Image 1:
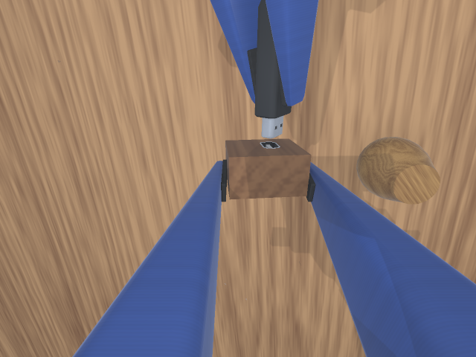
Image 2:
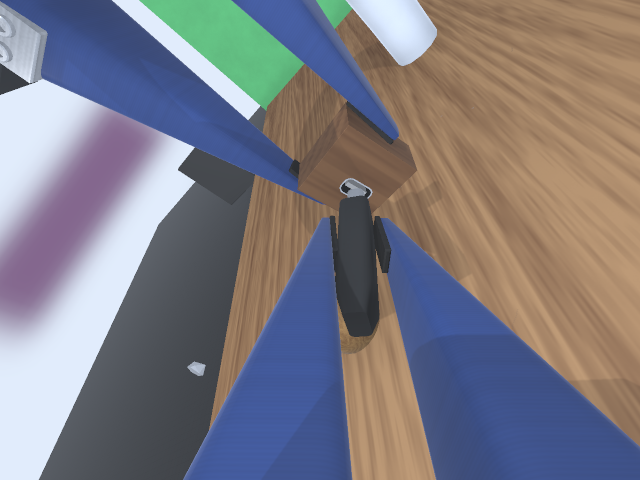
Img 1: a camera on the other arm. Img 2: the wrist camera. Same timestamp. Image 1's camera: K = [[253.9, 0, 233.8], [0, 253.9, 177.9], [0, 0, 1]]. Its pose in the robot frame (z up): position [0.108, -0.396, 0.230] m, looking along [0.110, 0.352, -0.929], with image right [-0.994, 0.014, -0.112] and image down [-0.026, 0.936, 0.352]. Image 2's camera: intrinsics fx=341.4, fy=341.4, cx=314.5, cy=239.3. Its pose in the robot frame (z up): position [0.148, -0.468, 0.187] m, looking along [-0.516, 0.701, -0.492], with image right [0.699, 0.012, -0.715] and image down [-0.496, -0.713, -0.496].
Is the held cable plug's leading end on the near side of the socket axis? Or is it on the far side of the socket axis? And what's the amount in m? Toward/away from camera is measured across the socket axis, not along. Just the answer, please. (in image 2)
Far side, 0.0015 m
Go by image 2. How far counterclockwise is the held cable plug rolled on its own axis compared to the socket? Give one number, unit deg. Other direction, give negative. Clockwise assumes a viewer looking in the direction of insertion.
-41
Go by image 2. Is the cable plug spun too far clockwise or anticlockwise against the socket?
clockwise
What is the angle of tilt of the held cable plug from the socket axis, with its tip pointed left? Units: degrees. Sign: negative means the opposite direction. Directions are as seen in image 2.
-4
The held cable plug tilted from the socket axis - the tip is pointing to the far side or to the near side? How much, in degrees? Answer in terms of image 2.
Far side, 3 degrees
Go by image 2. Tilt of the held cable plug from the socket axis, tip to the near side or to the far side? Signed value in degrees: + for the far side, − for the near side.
+3
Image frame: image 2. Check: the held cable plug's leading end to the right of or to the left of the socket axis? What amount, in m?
0.0000 m
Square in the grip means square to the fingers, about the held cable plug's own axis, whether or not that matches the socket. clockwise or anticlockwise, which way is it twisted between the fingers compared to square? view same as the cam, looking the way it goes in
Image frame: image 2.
anticlockwise
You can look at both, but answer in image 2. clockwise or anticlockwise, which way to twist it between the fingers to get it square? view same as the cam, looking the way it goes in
clockwise
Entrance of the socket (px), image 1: (269, 144)
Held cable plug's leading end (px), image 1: (271, 135)
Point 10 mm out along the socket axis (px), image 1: (270, 120)
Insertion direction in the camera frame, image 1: [0.01, 0.94, 0.35]
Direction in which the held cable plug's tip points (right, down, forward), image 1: [0.00, 0.90, 0.43]
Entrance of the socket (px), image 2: (356, 190)
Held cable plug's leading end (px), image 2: (357, 200)
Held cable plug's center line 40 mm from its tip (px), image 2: (357, 292)
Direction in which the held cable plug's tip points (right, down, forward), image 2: [0.09, -0.68, 0.73]
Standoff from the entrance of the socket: 0.0038 m
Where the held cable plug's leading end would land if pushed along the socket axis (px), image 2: (356, 193)
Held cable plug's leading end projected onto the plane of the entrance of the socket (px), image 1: (271, 144)
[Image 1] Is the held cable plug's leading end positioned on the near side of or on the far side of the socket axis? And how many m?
Far side, 0.0012 m
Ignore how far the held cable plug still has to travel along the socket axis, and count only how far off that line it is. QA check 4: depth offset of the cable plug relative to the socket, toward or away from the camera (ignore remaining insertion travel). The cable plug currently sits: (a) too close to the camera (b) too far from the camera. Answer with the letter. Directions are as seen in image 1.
b
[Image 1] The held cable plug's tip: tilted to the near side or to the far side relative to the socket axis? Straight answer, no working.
Far side
